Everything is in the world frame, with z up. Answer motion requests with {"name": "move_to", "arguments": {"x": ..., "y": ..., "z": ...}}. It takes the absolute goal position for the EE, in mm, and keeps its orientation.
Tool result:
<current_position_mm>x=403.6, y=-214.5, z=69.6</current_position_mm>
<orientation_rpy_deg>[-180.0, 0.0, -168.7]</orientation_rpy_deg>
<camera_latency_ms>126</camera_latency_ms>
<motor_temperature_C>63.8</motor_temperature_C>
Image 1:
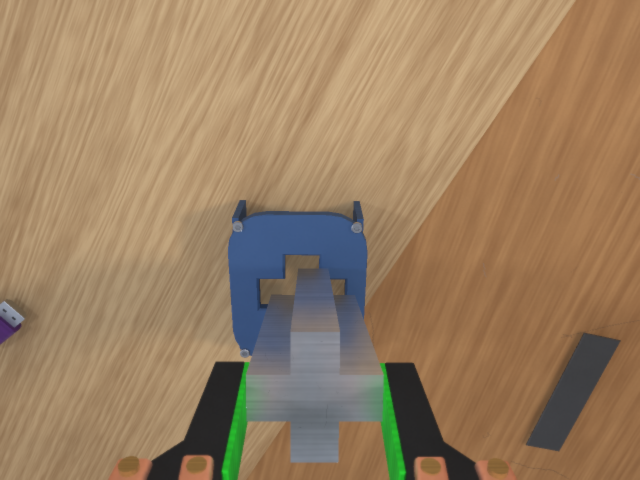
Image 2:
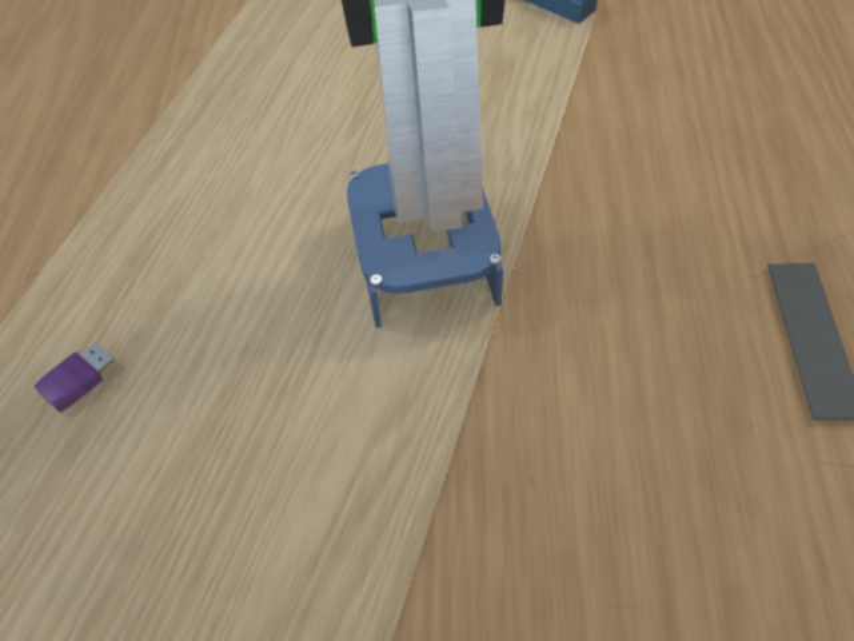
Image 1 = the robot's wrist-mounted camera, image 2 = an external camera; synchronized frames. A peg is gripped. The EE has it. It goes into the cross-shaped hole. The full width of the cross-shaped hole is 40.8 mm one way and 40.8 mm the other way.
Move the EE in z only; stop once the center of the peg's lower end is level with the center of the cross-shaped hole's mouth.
{"name": "move_to", "arguments": {"x": 403.6, "y": -214.5, "z": 62.0}}
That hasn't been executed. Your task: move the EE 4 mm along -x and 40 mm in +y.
{"name": "move_to", "arguments": {"x": 399.6, "y": -174.5, "z": 69.6}}
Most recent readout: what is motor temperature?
63.8 C
